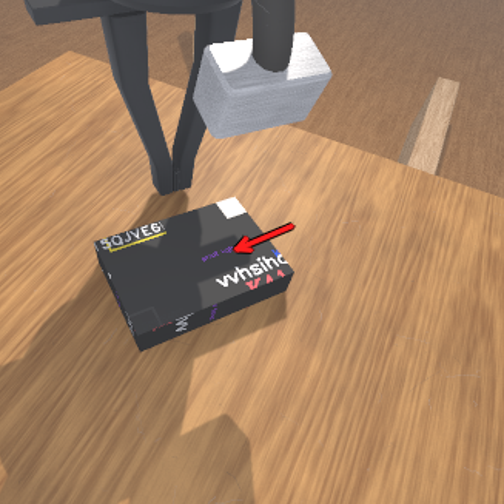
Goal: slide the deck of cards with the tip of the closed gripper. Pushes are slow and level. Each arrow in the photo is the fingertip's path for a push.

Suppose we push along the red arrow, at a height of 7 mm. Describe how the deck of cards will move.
It slides along with almost no turn.

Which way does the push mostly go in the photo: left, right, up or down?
left

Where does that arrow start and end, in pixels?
From [291, 226] to [236, 249]
